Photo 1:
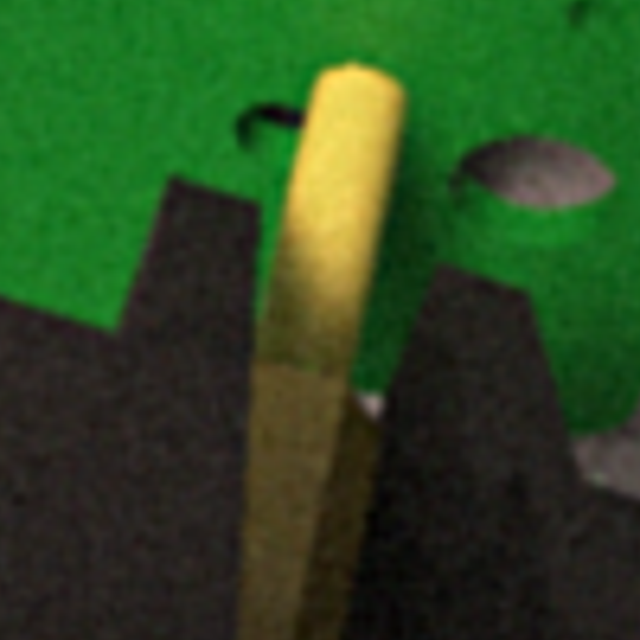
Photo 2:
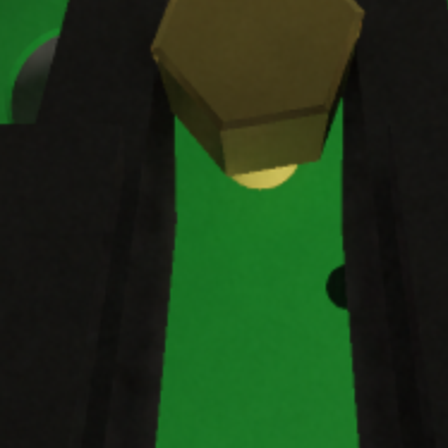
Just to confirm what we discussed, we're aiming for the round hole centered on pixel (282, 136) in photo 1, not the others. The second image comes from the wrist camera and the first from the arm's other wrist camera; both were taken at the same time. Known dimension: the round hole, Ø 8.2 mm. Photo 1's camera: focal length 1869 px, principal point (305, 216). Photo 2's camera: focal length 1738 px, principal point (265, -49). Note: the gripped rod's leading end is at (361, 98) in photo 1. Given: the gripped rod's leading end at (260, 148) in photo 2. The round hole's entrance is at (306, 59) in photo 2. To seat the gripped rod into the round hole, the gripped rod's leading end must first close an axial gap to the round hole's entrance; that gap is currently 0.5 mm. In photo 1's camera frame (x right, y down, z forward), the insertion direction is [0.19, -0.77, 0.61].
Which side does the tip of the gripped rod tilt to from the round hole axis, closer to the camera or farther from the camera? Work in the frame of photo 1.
Closer
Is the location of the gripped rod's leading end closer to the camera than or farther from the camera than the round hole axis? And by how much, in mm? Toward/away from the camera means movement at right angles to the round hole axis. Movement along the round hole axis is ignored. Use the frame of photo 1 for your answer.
Closer, 7 mm
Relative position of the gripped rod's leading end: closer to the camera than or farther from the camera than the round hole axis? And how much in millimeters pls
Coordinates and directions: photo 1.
Closer, 7 mm
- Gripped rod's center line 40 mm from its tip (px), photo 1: (250, 570)
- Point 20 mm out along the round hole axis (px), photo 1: (230, 334)
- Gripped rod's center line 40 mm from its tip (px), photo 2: (258, 56)
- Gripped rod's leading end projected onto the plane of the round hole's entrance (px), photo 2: (260, 148)
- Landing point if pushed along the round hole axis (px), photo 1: (362, 93)
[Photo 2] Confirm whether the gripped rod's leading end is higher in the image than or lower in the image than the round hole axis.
Lower
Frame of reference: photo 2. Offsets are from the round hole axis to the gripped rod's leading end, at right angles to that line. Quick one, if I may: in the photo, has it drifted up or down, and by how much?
Down, 8 mm
